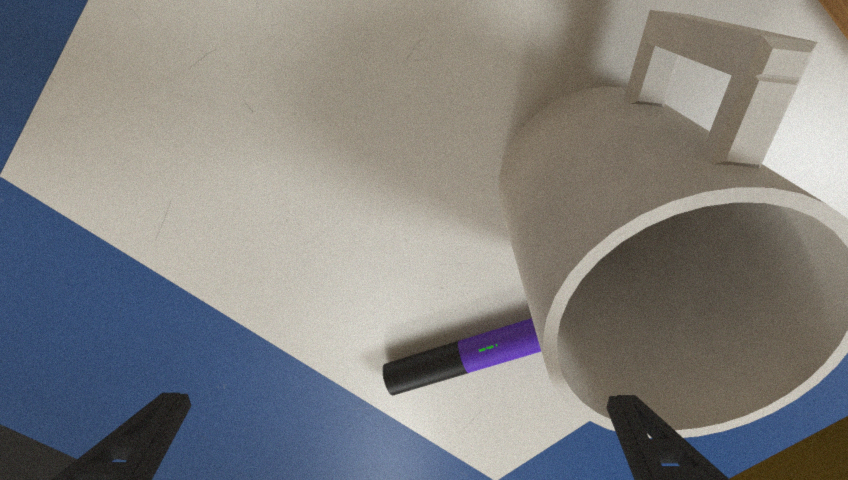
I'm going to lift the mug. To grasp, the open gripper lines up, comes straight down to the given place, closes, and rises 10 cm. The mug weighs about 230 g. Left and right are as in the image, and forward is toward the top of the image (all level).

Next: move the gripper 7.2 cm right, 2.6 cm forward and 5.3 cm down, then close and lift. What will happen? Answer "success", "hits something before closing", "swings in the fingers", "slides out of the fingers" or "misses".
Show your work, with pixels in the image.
Open fingertips: (458, 220) and (794, 221)
Their height above the table: 4.6 cm
Way in: clear.
The fingers overlap it by 4.8 cm from their tips.
Width at the pads: 7.6 cm
Once gripped, the pads press on it about 10° from head-on.
Weight: about 230 g
Center of mass: (632, 213), 0.0 cm horizontally from the middle of where it's gripped
The pads can hold that.
Answer: success
